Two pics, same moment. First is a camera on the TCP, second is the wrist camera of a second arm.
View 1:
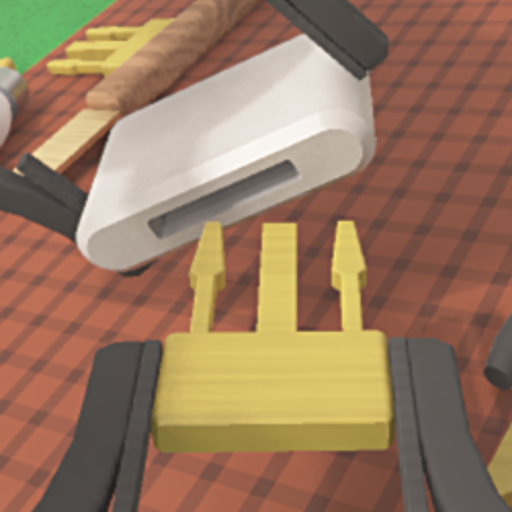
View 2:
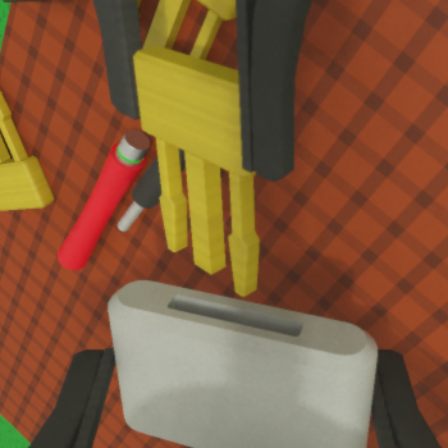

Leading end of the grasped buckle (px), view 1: [280, 231]
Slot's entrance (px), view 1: [222, 200]
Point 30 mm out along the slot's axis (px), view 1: [207, 314]
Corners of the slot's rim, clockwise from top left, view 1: [145, 221], [289, 158], [302, 178], [159, 240]
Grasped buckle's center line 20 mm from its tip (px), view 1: [277, 306]
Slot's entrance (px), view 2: [234, 314]
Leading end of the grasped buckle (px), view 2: [210, 267]
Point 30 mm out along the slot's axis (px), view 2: [231, 192]
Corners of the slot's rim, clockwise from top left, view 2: [175, 294], [305, 322], [298, 337], [165, 307]
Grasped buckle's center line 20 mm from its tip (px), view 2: [204, 188]
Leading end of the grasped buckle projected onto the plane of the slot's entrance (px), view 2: [211, 288]
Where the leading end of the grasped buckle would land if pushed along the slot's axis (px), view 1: [281, 211]

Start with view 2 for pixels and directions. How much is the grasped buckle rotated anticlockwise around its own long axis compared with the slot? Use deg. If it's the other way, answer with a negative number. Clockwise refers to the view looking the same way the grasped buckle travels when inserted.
-27

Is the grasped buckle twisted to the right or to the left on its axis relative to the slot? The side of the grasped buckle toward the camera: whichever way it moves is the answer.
Left

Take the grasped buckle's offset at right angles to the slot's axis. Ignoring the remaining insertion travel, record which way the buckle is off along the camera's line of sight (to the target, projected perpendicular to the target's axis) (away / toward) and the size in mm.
Away, 9.6 mm

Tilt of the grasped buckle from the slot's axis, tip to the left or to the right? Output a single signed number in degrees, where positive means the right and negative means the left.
1

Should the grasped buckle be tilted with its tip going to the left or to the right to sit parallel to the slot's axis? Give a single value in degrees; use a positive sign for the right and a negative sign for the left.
-1
